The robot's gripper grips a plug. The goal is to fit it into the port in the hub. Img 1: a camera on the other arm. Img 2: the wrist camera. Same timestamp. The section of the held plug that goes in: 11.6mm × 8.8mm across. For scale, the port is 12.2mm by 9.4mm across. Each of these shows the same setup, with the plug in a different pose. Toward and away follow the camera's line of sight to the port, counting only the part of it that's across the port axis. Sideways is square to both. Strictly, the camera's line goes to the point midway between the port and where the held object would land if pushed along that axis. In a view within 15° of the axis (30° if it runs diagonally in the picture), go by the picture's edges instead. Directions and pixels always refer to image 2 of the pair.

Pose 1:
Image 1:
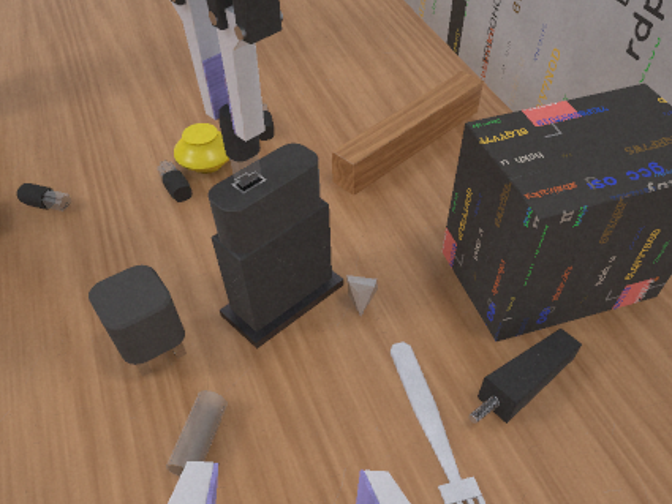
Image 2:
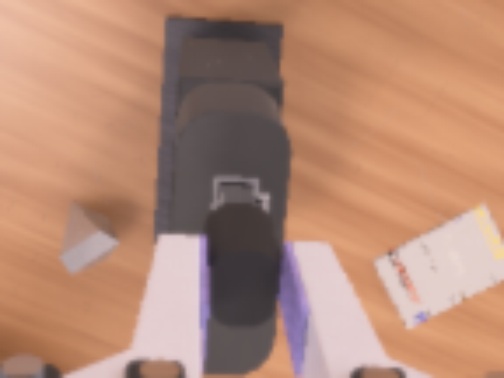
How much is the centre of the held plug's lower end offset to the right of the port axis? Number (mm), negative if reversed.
0
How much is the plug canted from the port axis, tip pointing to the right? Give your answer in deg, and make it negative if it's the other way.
0
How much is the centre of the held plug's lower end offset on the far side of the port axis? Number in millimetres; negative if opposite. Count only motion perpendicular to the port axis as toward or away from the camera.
0
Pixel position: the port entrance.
(234,210)

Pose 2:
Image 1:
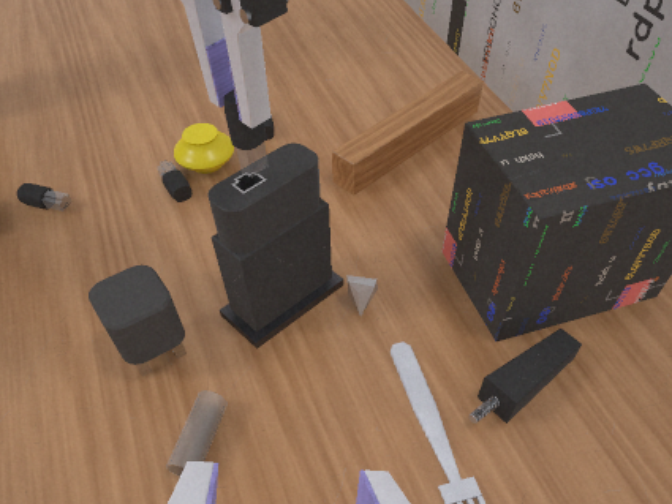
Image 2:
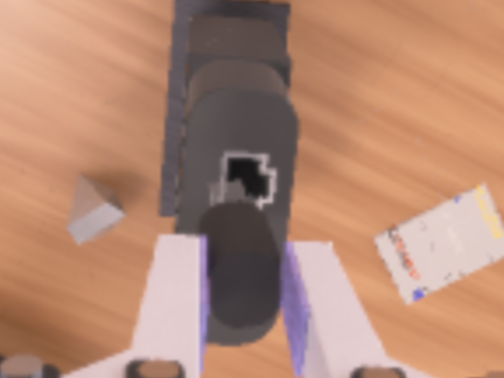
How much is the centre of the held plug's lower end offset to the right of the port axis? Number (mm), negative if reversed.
-4
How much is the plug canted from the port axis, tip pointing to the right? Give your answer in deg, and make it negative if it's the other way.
-3
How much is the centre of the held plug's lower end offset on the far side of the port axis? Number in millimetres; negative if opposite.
2
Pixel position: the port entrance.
(242,184)

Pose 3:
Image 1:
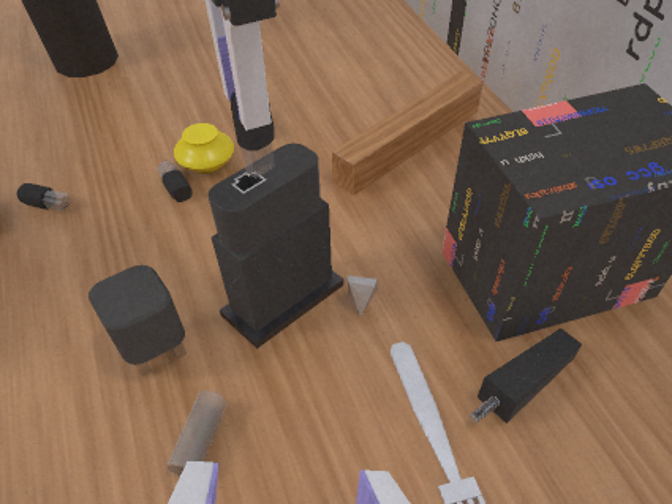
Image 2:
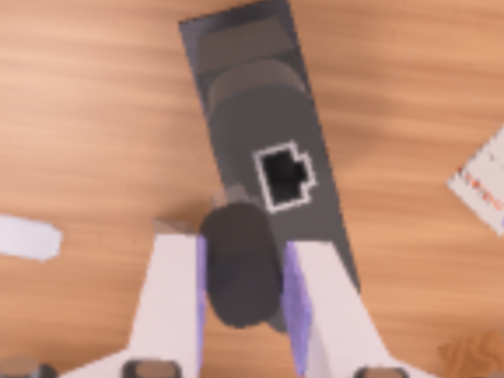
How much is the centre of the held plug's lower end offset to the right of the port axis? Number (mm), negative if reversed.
-11
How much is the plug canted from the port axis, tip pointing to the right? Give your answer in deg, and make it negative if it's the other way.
-1
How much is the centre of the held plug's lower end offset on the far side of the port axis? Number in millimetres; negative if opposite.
1
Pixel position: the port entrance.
(281,177)

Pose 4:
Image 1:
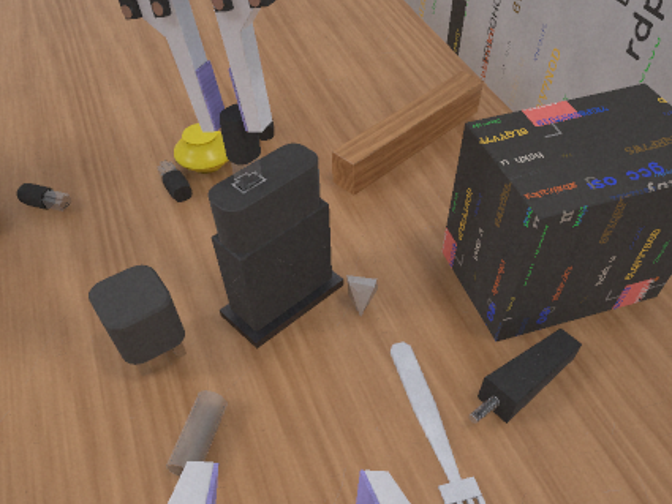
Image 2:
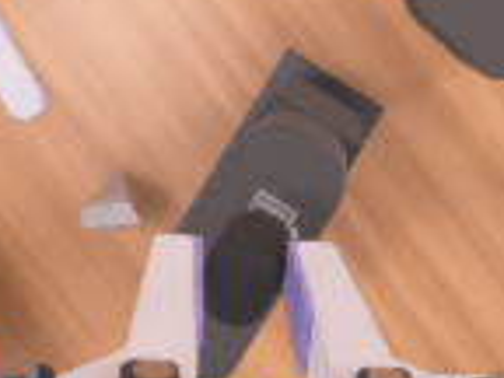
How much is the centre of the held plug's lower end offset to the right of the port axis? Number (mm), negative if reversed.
0
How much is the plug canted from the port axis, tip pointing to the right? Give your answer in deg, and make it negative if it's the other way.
0
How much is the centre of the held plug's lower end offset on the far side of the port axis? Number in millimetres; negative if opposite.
0
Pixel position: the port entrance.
(261,229)

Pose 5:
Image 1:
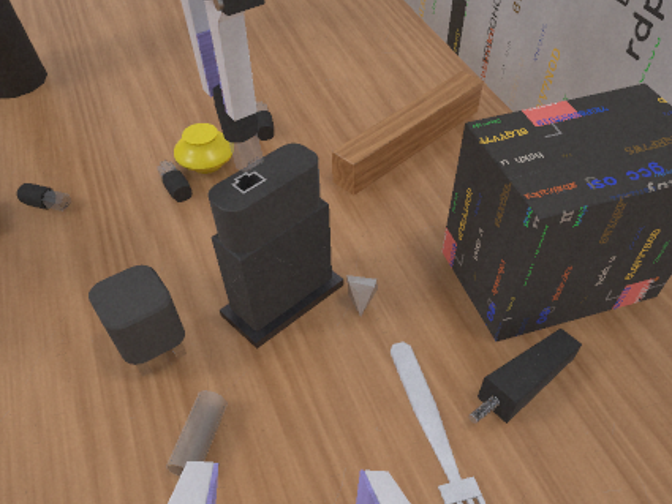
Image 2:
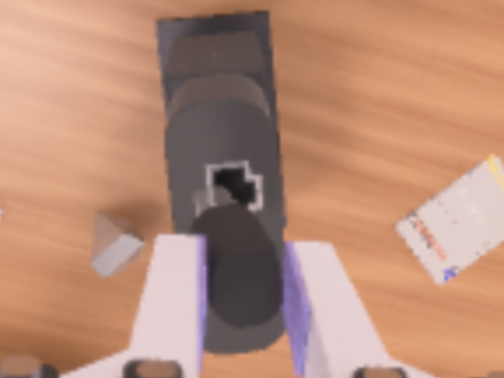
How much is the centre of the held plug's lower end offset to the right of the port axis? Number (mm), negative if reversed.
-4
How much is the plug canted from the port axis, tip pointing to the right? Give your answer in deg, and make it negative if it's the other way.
-9
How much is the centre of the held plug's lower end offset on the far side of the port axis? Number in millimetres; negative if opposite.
0
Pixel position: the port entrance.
(230,194)

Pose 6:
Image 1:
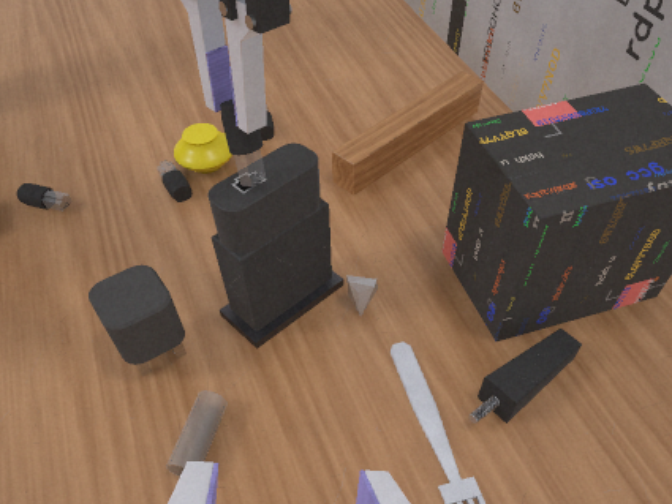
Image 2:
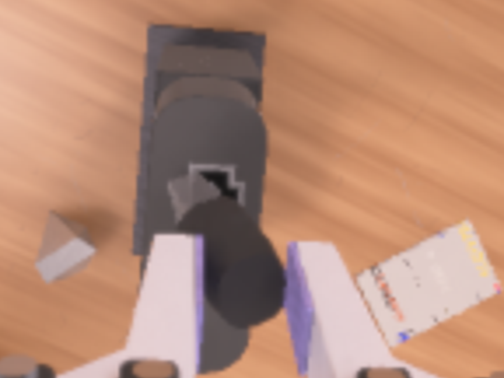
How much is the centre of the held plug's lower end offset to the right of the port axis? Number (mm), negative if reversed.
-4
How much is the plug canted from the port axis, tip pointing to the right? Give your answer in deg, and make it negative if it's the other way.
-17
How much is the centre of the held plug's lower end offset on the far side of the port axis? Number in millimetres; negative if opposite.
0
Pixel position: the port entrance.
(209,198)
